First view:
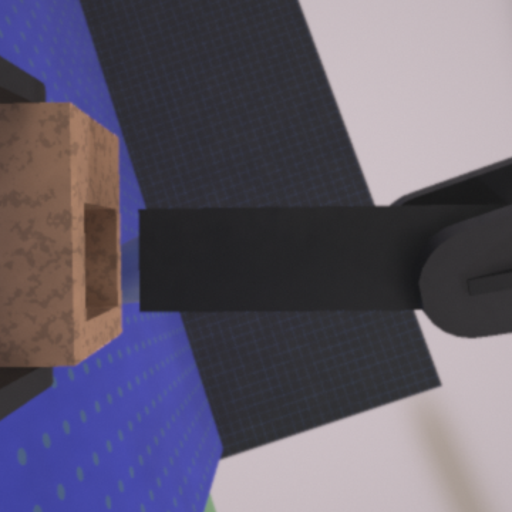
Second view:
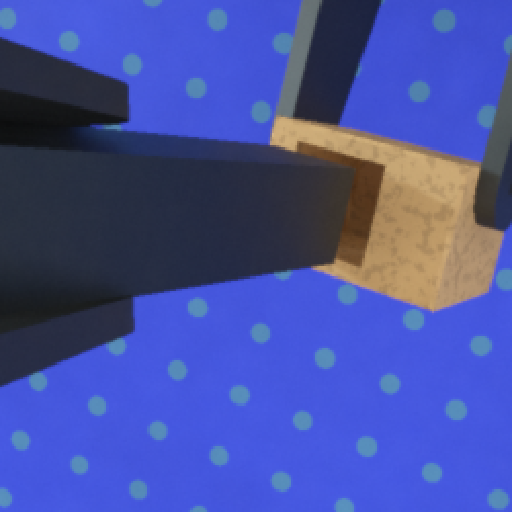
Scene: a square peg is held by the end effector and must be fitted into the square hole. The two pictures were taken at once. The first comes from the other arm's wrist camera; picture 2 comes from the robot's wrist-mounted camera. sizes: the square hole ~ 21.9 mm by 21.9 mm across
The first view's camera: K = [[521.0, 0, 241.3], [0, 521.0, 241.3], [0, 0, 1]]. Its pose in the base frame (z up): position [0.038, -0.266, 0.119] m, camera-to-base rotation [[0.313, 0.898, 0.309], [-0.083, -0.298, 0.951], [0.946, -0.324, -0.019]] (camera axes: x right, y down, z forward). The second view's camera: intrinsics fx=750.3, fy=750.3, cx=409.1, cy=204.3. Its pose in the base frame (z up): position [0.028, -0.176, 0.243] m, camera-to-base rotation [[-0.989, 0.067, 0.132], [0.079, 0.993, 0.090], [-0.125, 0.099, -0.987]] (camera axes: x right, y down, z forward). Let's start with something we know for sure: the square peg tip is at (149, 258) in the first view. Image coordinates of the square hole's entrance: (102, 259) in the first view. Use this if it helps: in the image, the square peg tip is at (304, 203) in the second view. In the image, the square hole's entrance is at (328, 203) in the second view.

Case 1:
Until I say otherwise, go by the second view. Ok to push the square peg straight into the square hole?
Yes. It's lined up and straight, so guide it straight in.

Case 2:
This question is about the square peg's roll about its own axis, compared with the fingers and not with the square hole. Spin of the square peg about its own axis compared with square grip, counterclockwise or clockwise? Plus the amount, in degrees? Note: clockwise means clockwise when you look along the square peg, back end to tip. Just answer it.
clockwise, 16 deg

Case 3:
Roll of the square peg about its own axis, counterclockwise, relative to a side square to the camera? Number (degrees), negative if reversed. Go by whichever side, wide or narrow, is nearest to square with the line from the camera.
-16
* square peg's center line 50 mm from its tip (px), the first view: (396, 256)
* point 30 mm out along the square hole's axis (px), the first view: (249, 257)
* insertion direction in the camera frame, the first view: [-1.00, 0.02, 0.03]
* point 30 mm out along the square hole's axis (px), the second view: (241, 204)
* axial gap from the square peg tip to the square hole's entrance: 10 mm
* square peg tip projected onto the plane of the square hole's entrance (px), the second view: (329, 203)
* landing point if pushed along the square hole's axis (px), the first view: (102, 259)
